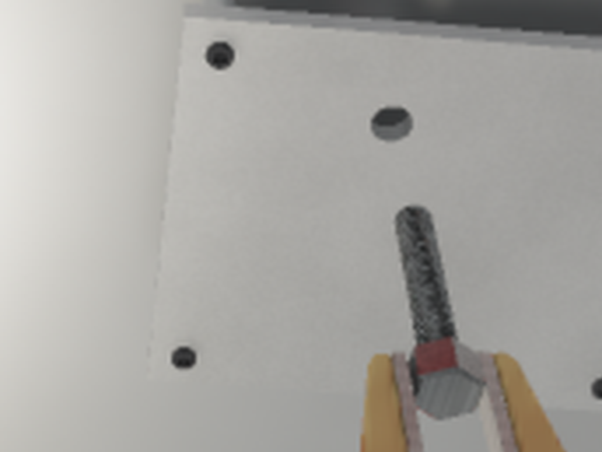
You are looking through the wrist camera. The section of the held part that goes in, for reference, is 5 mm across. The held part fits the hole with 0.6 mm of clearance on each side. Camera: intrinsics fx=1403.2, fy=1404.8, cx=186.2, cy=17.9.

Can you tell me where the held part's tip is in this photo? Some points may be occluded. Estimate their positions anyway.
(412, 218)
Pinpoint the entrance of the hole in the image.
(391, 124)
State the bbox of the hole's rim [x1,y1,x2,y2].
[370, 106, 413, 141]
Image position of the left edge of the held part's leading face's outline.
(394, 221)
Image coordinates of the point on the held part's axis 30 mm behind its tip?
(447, 394)
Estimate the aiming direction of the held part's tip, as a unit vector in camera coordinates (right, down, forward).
[0.01, -0.54, 0.84]
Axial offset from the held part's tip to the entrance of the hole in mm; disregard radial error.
22.6 mm
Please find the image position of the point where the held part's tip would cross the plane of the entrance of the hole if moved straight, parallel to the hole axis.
(391, 121)
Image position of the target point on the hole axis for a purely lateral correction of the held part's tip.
(412, 221)
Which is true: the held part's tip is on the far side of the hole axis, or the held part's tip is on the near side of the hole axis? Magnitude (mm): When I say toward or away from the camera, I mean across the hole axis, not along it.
Near side, 0.5 mm
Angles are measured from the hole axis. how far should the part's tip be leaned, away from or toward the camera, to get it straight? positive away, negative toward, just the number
+3°
